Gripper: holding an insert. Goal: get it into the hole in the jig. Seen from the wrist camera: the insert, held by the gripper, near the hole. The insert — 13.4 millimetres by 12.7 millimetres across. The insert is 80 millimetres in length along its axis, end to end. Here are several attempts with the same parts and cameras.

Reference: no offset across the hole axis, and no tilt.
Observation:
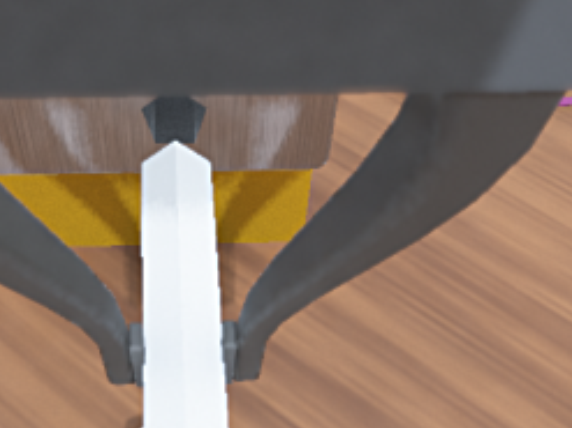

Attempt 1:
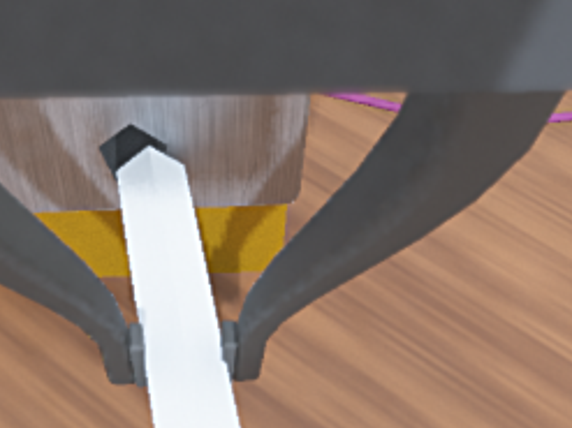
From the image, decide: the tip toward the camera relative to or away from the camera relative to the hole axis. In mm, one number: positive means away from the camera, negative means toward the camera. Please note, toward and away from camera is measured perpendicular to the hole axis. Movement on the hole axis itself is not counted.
3.0

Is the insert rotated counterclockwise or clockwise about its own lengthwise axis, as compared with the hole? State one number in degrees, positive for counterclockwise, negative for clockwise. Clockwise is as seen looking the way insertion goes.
-1
